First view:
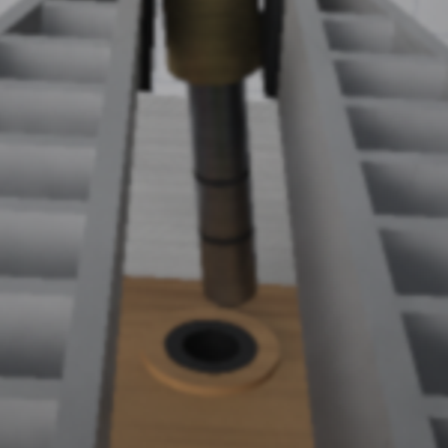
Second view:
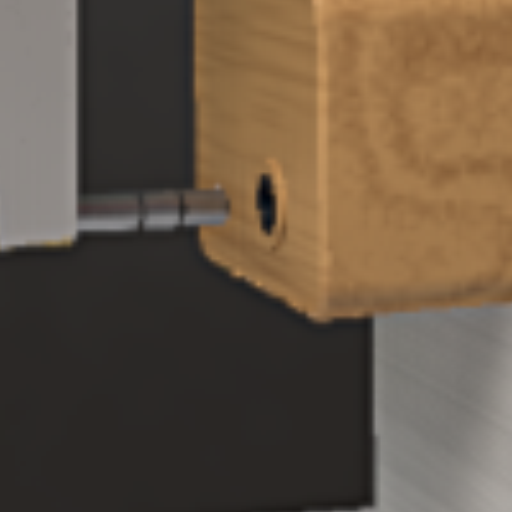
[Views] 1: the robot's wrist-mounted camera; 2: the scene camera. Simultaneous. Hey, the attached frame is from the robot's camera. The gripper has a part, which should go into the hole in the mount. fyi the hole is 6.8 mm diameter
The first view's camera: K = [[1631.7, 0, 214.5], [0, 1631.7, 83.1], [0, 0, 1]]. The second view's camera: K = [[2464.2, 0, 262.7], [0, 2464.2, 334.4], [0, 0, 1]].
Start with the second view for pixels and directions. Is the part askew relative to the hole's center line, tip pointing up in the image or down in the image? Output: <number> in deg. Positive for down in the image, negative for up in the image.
1.0
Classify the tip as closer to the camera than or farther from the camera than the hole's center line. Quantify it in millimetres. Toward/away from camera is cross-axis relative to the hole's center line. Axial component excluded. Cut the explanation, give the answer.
Farther, 2 mm
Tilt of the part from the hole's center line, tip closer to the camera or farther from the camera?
Farther
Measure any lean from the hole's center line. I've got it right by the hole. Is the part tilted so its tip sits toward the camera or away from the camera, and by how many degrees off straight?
Tip away from the camera, 7.0°
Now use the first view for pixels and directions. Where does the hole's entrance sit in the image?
(210, 346)
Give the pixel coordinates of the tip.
(230, 296)
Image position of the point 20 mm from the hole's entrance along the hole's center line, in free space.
(221, 196)
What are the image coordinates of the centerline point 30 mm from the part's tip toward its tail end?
(214, 63)
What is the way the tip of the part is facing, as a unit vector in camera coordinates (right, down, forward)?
[0.06, 0.89, 0.46]
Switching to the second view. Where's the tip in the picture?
(225, 205)
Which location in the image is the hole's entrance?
(266, 204)
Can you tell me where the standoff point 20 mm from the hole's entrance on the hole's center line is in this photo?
(156, 212)
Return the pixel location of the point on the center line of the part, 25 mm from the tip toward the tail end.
(92, 212)
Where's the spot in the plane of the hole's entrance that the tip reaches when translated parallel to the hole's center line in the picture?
(263, 203)
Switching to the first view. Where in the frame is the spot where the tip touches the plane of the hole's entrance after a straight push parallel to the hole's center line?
(227, 346)
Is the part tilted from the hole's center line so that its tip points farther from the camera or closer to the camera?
Farther
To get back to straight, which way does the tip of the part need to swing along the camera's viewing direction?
Toward the camera
